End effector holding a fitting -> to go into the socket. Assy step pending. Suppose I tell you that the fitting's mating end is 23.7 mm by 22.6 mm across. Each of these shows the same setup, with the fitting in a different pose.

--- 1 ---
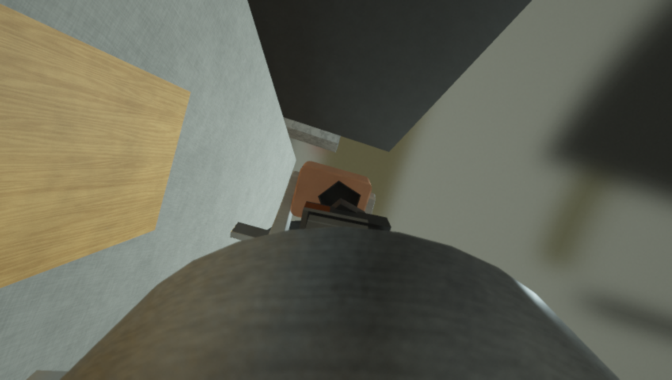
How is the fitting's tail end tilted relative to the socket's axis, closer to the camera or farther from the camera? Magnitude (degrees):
Closer, 2°
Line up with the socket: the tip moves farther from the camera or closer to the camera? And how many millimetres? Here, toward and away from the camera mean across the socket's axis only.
Closer, 1 mm

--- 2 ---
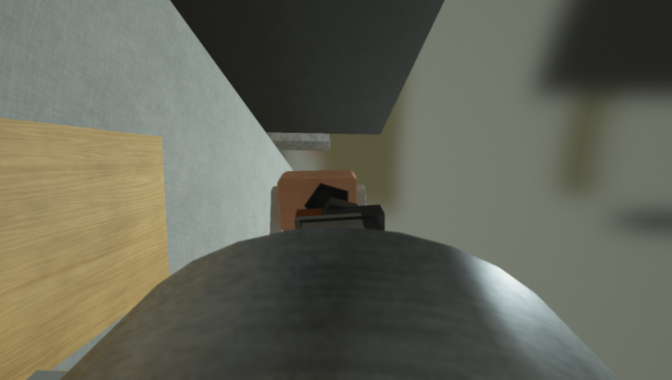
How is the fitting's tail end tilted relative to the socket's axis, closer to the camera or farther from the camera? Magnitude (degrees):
0°
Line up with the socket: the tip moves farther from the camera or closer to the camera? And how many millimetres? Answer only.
Closer, 2 mm

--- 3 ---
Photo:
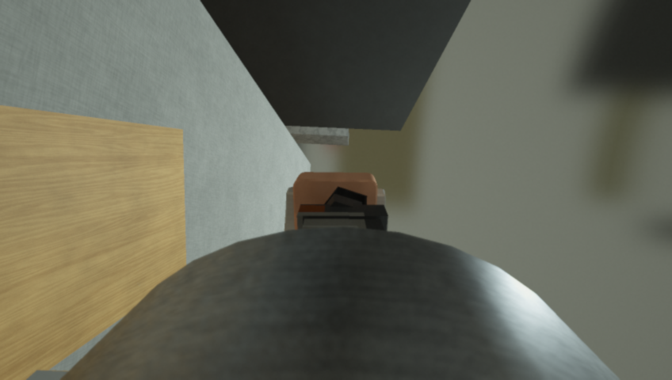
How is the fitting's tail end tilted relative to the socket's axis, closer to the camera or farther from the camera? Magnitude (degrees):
Farther, 1°
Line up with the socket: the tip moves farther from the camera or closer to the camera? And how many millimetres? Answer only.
0 mm

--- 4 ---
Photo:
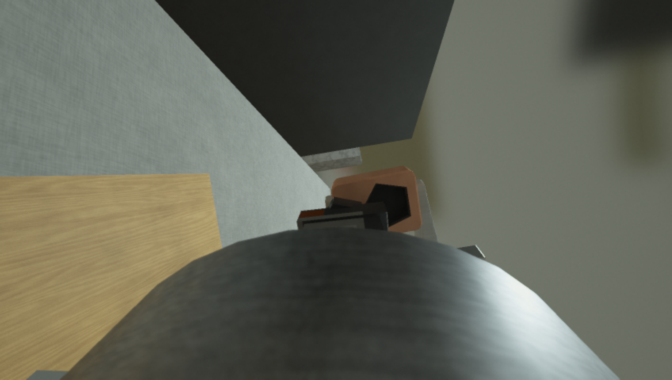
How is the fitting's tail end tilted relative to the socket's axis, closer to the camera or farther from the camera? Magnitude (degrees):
Farther, 4°

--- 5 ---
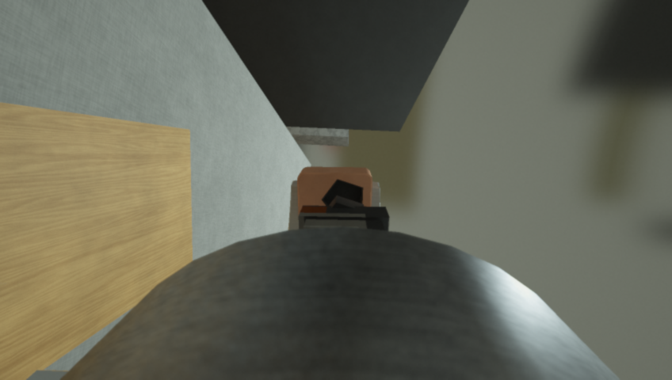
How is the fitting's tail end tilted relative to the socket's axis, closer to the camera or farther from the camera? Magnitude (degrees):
0°
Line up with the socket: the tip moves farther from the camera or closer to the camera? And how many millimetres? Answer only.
0 mm

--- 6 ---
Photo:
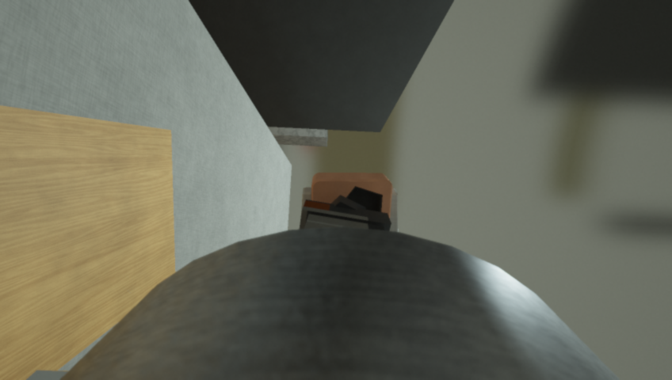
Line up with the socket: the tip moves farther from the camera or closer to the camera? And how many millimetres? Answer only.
Farther, 3 mm

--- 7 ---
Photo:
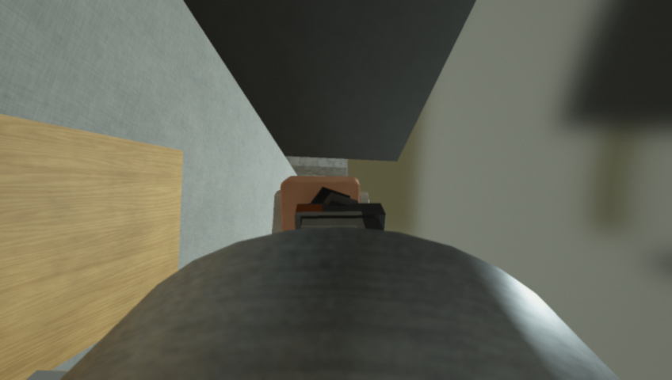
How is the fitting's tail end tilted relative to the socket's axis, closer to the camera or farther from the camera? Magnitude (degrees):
Farther, 9°
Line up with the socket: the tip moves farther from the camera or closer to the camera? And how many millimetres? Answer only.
Farther, 3 mm

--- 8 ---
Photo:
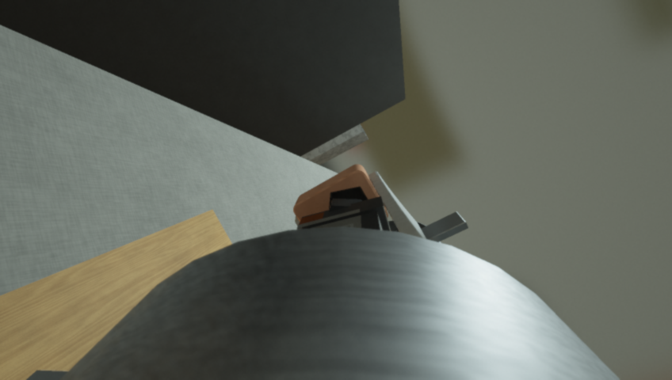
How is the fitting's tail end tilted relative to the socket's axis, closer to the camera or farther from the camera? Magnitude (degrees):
0°
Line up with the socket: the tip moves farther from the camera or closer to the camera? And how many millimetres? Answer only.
Closer, 1 mm
